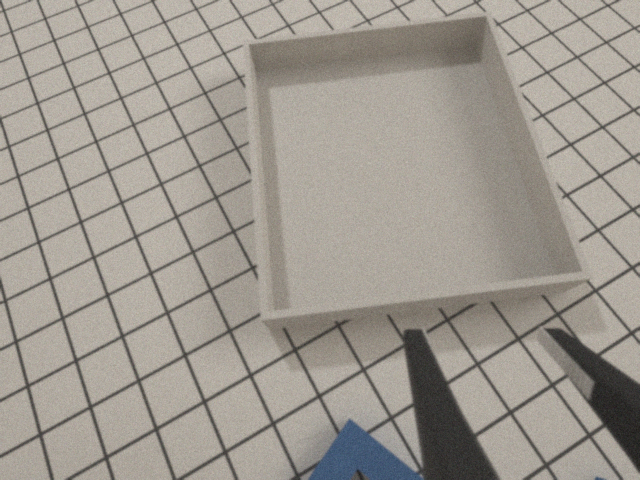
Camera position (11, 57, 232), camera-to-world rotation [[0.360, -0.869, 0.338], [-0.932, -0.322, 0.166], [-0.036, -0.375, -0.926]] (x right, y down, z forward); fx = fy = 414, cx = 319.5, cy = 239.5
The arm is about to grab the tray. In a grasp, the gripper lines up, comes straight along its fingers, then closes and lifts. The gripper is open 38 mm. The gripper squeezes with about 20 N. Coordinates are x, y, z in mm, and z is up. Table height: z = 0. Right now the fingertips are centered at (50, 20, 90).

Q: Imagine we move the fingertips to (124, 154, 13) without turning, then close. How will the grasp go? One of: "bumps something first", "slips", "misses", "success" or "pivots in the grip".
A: success
